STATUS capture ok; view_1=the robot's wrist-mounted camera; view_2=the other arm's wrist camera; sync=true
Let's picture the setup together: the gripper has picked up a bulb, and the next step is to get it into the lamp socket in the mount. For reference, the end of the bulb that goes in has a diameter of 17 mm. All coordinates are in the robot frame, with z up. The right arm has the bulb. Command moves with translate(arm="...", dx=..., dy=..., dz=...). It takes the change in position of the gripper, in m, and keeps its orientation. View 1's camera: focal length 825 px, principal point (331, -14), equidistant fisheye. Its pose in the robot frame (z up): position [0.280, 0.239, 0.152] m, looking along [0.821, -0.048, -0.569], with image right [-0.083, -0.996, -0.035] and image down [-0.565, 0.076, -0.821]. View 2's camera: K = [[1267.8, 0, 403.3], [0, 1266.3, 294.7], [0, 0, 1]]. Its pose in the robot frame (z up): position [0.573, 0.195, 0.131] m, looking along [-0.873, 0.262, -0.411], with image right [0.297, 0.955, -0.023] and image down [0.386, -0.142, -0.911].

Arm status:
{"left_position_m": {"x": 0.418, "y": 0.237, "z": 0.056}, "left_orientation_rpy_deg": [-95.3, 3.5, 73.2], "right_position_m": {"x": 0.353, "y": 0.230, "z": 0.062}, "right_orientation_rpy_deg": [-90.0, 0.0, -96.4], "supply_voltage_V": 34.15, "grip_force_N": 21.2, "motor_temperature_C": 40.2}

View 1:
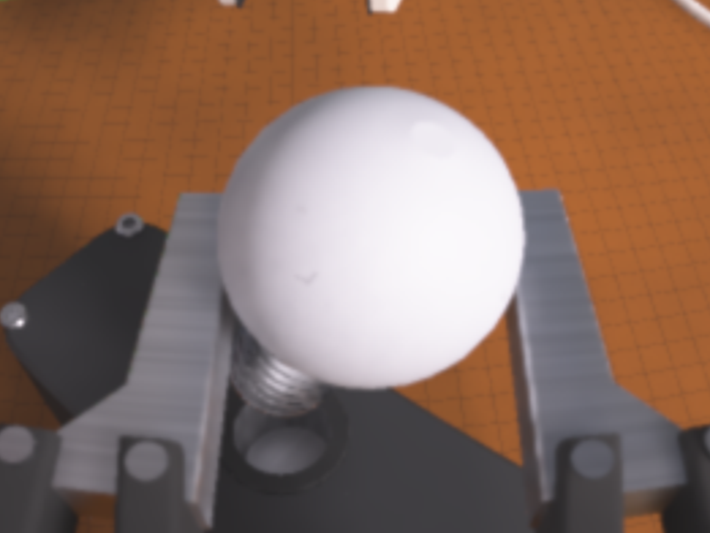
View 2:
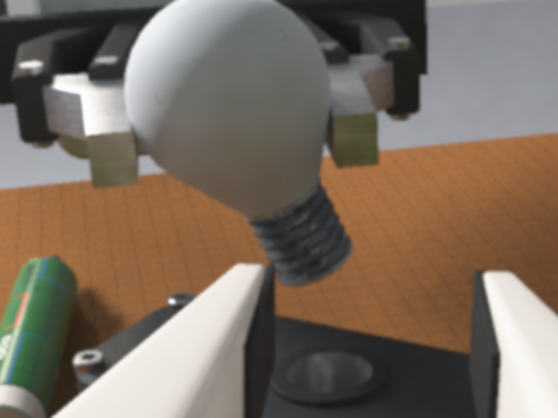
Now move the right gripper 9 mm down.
translate(arm="right", dx=0.000, dy=0.000, dz=-0.009)
